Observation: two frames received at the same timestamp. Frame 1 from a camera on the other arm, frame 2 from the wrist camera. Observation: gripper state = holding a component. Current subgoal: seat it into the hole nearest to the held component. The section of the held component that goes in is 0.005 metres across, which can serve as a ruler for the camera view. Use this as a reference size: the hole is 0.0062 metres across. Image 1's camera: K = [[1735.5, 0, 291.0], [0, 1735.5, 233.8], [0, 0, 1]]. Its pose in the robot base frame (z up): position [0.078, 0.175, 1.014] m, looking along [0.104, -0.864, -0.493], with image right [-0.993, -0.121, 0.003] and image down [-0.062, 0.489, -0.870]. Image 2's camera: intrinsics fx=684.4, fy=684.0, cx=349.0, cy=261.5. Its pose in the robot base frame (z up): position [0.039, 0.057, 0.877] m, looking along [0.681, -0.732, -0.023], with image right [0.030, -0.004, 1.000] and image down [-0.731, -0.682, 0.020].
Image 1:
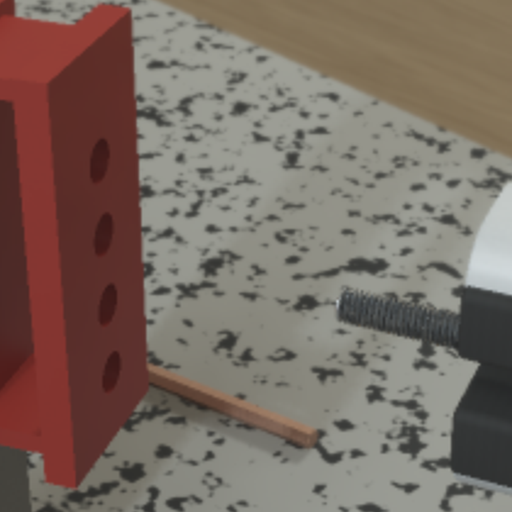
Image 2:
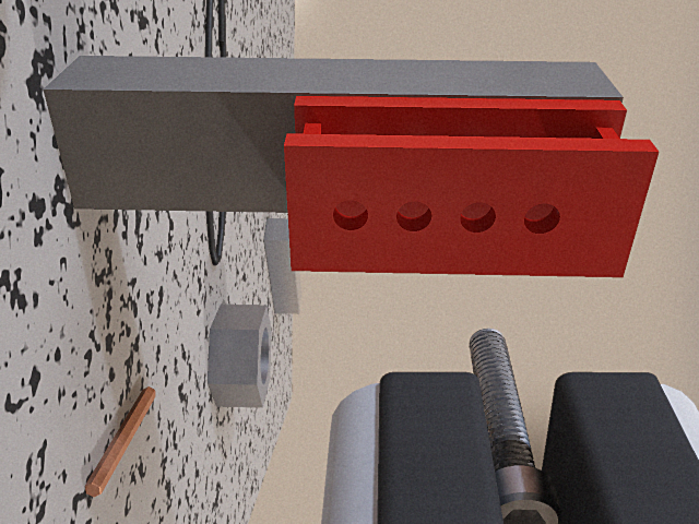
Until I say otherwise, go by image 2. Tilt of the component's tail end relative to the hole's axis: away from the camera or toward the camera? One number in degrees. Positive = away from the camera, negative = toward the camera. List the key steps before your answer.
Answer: If it were straight, the component would be seen about 42° from end-on
It's seen about 39° from end-on
Its tail end leans 42 - 39 = 3° toward the camera, so its tip points away from the camera
=> -3

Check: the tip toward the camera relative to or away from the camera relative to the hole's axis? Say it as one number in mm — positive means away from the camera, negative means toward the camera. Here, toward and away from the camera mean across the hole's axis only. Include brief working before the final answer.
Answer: Image 2: tip at (486, 341), hole at (477, 217)
Image 1: tip at (341, 303), hole at (103, 235)
Let g be the gap along the axis, d the offset away from image 2's camera, and s the offset to the right in image 2
s ≈ -2.7 mm
In image 2 it looks 16.5 mm out along the axis: 0.53 g + 0.85 d + 0.02 s = 16.5
In image 1 it looks 32.0 mm out along the axis: 0.92 g + 0.25 d - 0.29 s = 32.0
Solving: g = 34.5 mm, d = -2.0 mm
=> -2.0

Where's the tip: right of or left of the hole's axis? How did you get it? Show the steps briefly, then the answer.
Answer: Tip at (486, 341), hole at (477, 217)
Gap along the axis ≈ 34.4 mm
Pushed straight in, it lands at (460, 210)
Its miss has a component of 15.4 px left
Scale that way ≈ 5.77 px/mm
Offset = 15.4 / 5.77 = 2.7 mm
=> left
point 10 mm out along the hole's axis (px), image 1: (171, 247)
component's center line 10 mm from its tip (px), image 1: (413, 320)
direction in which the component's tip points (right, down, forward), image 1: [-0.92, -0.21, 0.32]
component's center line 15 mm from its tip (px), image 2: (503, 422)
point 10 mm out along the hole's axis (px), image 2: (485, 249)
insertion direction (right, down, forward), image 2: [0.03, -0.57, 0.82]
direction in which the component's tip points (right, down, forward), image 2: [0.05, -0.52, 0.85]
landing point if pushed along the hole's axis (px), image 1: (100, 259)

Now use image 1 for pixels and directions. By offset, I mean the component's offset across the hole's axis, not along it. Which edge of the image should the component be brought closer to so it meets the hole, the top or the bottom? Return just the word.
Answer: top

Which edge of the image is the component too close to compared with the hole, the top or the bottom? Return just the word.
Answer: bottom

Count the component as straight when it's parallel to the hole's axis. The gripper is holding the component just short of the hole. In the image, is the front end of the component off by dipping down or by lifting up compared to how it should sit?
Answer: up

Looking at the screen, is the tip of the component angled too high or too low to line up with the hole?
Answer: Too high
